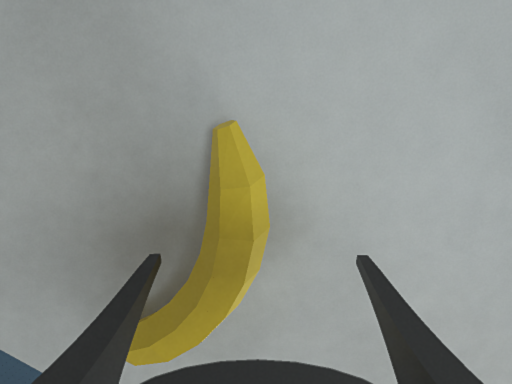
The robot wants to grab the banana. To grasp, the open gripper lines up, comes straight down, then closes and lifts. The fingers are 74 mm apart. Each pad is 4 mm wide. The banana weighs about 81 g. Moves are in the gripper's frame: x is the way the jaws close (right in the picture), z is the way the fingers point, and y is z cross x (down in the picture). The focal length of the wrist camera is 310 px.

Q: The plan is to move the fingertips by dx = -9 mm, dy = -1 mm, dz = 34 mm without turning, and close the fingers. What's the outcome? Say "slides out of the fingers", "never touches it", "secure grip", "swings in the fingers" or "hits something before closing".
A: secure grip

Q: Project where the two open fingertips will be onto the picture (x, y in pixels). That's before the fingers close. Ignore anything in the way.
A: (162, 210) and (317, 210)

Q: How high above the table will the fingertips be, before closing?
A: 9 mm
